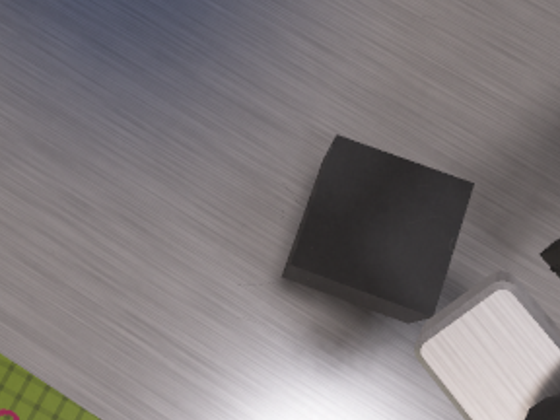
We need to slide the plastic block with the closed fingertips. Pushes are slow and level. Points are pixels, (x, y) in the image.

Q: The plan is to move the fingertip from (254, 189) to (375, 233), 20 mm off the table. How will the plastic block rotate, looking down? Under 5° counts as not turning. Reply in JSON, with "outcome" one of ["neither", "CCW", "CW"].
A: {"outcome": "neither"}
